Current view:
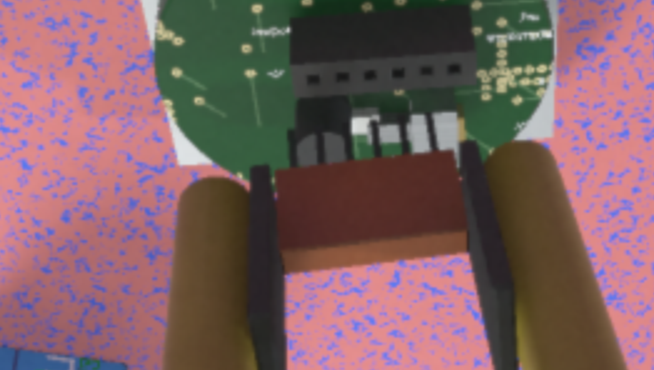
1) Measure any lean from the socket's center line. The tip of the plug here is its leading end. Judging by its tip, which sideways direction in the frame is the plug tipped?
Left
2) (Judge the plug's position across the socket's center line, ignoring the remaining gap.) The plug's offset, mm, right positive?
-3.4 mm
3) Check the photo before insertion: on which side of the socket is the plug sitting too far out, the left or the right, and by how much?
The left, 3.4 mm
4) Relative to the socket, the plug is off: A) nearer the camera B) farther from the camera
B
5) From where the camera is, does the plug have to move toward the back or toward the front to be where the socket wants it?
front
